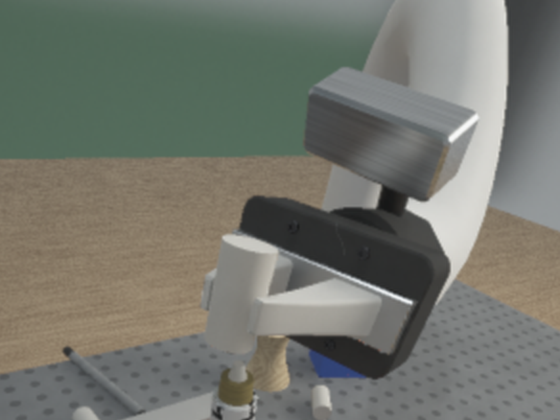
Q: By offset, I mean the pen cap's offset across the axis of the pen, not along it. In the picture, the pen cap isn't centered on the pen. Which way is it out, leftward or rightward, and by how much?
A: Leftward, 4.9 mm
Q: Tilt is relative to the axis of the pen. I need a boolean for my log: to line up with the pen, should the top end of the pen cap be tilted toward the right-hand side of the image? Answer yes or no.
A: no
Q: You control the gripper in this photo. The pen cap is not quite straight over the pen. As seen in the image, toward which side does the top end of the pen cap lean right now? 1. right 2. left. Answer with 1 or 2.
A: 1
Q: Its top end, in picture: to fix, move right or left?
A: left
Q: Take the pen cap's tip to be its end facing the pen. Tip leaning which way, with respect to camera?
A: Toward the camera.
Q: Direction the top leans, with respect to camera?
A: Away from the camera.
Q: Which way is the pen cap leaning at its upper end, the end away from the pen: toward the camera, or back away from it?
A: Back away from it
